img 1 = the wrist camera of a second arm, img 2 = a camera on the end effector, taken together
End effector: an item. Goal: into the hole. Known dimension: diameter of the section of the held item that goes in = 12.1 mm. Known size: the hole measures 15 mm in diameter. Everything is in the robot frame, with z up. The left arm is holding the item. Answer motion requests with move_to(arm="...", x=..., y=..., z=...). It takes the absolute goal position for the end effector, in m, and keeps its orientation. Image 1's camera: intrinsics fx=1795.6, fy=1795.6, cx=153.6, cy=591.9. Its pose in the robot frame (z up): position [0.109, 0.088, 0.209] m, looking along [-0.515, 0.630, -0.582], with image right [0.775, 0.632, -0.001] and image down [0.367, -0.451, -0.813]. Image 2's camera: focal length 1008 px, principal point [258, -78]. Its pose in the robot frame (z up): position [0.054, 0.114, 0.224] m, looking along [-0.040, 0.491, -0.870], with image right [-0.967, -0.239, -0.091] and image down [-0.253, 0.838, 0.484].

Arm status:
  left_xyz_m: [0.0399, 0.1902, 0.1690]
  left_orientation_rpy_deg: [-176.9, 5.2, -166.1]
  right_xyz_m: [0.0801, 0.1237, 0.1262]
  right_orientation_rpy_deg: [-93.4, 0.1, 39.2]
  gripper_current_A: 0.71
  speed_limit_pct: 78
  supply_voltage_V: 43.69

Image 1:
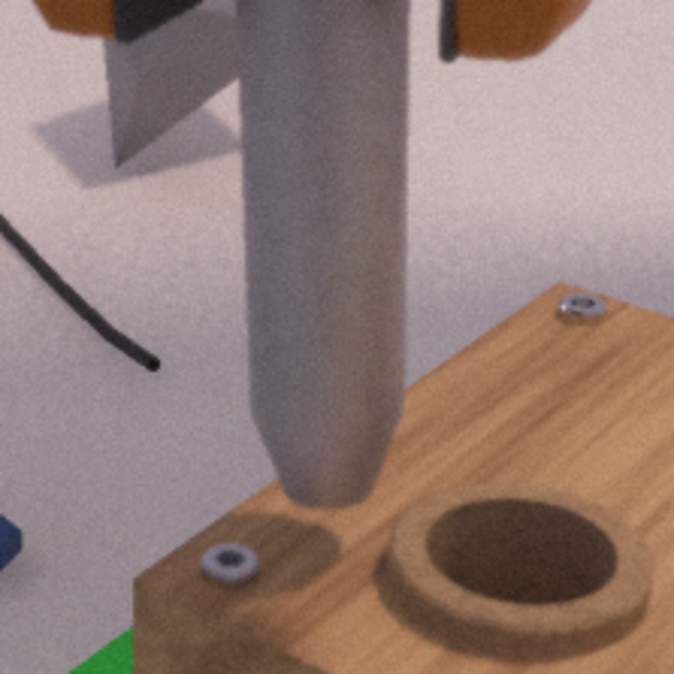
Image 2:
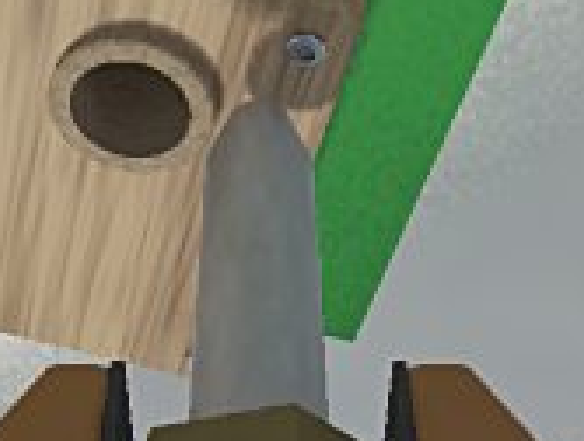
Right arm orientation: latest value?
[-93.4, 0.1, 39.2]
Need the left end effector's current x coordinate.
0.0399
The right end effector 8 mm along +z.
move_to(arm="right", x=0.0801, y=0.1237, z=0.1342)
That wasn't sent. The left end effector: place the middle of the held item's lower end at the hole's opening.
move_to(arm="left", x=0.0549, y=0.1951, z=0.1670)
